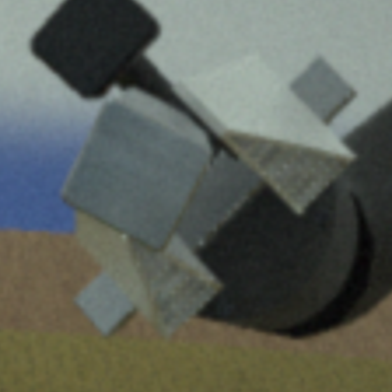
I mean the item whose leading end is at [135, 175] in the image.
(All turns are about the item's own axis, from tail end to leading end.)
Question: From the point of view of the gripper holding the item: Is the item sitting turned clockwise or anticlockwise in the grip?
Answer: Clockwise
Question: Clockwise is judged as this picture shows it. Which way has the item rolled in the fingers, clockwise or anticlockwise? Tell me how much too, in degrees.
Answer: Anticlockwise, 17 degrees
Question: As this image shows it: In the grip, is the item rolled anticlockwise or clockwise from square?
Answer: Anticlockwise
